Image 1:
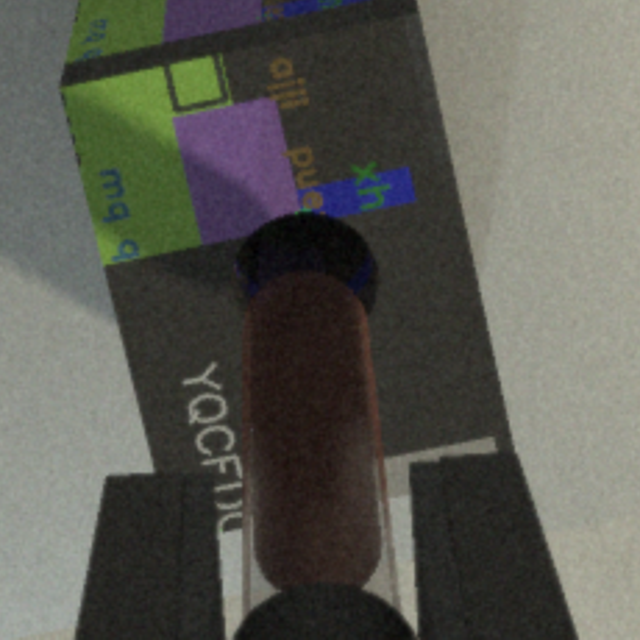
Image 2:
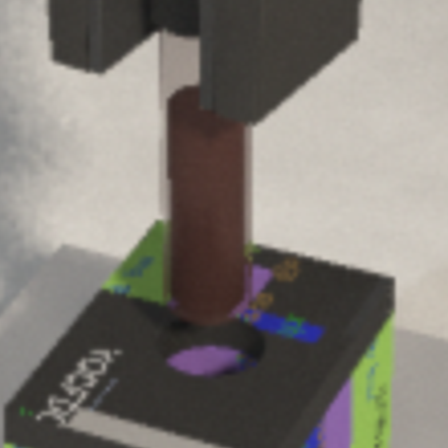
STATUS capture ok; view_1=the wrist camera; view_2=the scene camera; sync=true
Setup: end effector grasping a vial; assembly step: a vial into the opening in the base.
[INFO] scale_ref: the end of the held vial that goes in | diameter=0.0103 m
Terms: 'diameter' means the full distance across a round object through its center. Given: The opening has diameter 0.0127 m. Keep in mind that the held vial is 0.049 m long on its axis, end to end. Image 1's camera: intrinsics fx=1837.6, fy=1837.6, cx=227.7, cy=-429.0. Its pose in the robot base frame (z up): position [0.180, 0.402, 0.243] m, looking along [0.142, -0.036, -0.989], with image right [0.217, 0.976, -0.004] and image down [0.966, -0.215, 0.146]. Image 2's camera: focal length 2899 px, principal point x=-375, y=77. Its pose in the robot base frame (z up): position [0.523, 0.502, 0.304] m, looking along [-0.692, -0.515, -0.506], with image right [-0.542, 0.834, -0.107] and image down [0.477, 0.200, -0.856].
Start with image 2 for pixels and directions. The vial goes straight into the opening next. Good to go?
Yes. It's lined up and straight, so push it straight in.
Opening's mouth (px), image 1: x=305, y=281
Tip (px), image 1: x=305, y=323
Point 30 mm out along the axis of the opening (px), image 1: x=321, y=508
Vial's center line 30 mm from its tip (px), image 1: x=319, y=570
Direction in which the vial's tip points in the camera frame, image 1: [0.01, -0.14, 0.99]
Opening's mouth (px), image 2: x=211, y=343
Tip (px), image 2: x=208, y=302
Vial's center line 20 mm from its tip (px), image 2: x=206, y=158
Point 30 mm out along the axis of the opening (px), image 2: x=210, y=129
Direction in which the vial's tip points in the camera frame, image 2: [0.11, 0.86, 0.50]
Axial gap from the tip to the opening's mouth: 6 mm
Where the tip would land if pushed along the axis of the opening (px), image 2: x=208, y=344
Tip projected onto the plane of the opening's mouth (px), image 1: x=302, y=284
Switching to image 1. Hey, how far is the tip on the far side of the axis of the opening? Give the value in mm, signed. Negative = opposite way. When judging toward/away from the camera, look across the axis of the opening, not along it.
0
